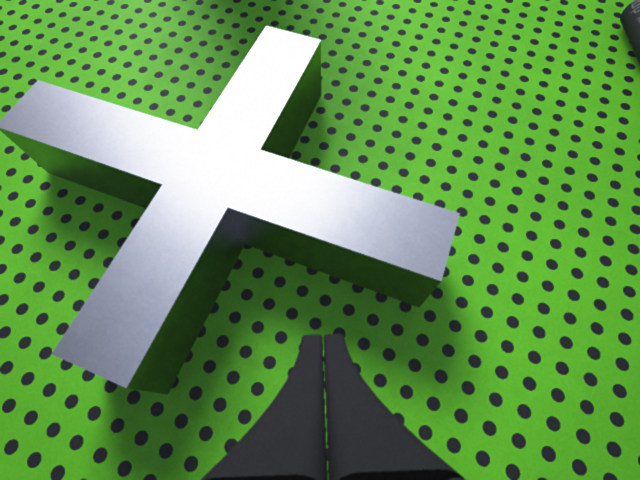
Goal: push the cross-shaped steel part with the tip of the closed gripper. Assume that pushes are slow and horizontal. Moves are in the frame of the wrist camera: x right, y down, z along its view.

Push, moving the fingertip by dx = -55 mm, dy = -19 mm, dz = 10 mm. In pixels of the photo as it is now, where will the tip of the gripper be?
(136, 281)

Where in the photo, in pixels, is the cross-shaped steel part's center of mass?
(222, 190)

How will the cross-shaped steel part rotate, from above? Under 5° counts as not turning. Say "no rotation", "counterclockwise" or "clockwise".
clockwise
